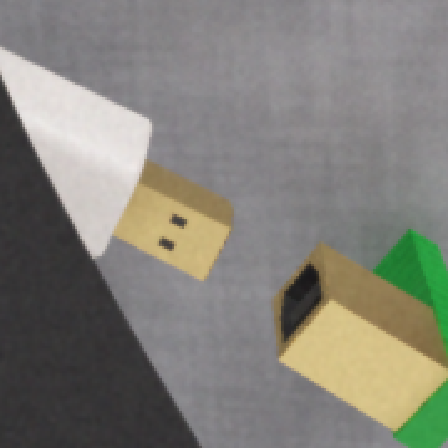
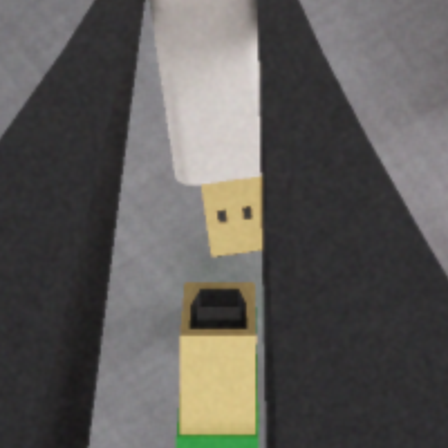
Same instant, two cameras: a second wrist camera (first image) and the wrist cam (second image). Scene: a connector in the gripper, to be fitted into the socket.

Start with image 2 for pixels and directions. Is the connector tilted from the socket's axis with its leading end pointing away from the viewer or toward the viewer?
toward
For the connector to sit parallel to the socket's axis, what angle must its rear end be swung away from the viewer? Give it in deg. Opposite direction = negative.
-5
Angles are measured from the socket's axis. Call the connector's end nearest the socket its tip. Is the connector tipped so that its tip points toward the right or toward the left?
Its tip points toward the right.
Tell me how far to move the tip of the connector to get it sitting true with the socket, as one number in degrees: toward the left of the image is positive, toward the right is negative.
8°
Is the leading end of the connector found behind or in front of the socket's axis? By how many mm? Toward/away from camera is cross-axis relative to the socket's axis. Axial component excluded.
2.2 mm in front
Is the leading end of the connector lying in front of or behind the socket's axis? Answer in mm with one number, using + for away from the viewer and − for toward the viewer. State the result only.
-2.2
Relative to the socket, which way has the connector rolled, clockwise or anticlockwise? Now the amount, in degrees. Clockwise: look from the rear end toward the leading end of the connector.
0°
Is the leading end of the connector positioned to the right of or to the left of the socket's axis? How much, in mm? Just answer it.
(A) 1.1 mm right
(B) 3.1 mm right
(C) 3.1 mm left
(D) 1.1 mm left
B
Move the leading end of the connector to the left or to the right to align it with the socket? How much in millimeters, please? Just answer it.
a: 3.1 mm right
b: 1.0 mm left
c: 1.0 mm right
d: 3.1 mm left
d
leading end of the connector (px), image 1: (220, 236)
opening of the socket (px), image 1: (299, 299)
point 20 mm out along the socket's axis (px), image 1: (155, 212)
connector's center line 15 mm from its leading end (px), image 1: (103, 178)
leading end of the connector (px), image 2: (240, 237)
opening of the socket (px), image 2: (218, 308)
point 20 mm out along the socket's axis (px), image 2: (219, 181)
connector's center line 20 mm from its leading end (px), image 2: (220, 101)
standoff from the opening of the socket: 12.9 mm
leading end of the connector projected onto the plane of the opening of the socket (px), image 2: (240, 319)
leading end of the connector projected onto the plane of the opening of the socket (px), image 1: (316, 294)
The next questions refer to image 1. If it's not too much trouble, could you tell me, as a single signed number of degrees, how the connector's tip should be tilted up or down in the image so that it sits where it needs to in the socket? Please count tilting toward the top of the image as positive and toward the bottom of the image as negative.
-4°
